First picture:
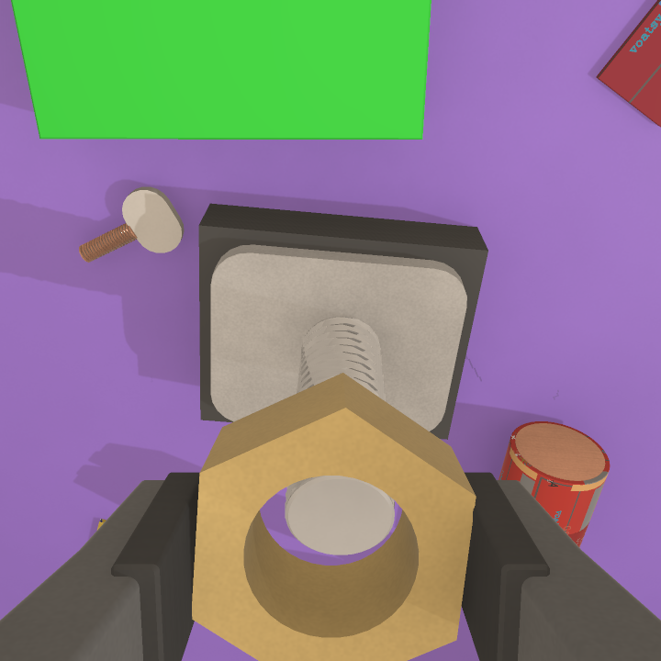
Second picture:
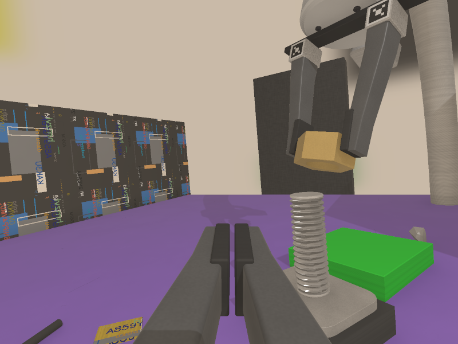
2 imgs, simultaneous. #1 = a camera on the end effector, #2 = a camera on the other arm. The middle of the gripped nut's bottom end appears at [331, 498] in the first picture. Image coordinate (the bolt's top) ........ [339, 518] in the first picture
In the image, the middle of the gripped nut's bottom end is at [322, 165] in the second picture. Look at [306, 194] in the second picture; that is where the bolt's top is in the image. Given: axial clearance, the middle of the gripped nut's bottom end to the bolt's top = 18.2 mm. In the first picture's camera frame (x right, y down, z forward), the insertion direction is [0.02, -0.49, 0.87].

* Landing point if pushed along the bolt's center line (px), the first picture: [332, 432]
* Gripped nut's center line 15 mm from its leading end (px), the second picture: [325, 146]
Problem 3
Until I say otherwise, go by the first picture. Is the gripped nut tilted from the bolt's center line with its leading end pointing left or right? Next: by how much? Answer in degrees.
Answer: 1° left
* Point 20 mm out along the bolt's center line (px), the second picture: [304, 165]
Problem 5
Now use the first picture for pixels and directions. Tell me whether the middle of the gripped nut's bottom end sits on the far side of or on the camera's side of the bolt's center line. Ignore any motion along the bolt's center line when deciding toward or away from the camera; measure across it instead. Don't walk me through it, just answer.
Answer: Camera's side
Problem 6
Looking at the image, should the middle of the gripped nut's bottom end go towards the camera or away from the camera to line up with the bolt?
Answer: Away
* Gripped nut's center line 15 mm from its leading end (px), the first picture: [331, 540]
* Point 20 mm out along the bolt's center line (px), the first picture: [339, 597]
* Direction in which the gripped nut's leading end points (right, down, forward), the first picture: [0.00, -0.18, 0.98]
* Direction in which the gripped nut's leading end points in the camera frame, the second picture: [-0.20, 0.97, -0.14]
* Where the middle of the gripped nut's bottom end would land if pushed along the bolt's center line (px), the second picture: [323, 189]
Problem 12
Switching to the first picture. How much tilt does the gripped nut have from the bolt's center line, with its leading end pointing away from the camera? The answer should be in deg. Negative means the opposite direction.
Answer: 19
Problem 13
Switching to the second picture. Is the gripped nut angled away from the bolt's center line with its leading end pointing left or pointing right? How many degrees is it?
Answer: 12° left
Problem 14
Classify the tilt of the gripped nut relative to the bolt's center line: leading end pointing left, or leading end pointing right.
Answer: Left
